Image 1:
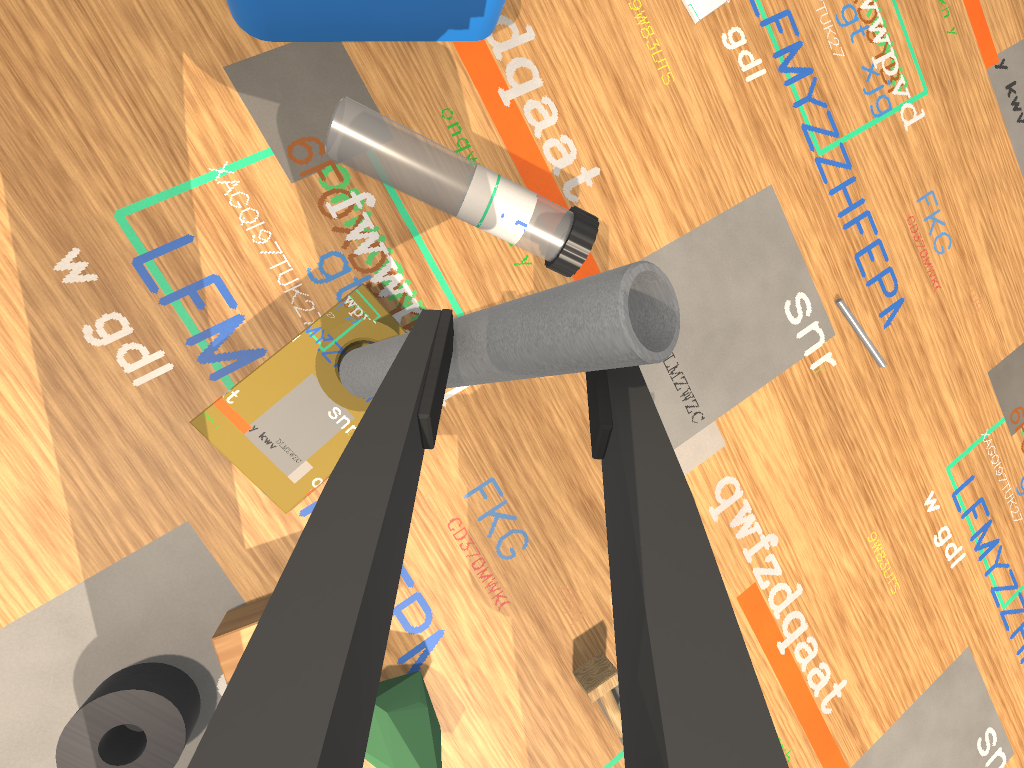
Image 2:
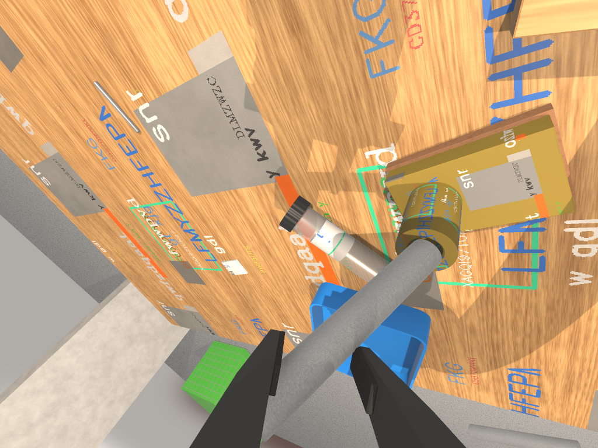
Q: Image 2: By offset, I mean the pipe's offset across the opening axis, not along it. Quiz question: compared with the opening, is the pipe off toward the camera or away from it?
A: Toward it
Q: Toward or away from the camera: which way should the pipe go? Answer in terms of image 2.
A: Away from the camera
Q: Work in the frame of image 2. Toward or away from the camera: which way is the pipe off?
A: Toward the camera
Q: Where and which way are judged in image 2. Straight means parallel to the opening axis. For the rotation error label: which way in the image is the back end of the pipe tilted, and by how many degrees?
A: Left, 24°
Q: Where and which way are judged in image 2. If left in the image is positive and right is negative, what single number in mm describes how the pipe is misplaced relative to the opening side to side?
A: -1 mm
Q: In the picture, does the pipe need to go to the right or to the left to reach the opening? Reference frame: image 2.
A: It needs to go to the left.
